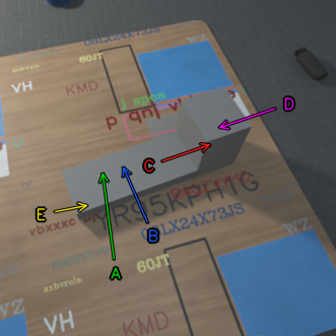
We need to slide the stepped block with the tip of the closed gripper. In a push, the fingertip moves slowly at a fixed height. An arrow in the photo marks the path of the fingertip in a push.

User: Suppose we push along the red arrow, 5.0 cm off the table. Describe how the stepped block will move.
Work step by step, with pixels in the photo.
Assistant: The push goes from (162, 161) to (209, 144).
In the photo, it goes mostly right.
The center of mass is at (177, 150). Projected to the push's height, it's at (180, 132).
The push's line passes below the center of mass.
Pushing right, below the center of mass, turns it counterclockwise.
Answer: It slides, and turns counterclockwise by about 10° (seen from above).
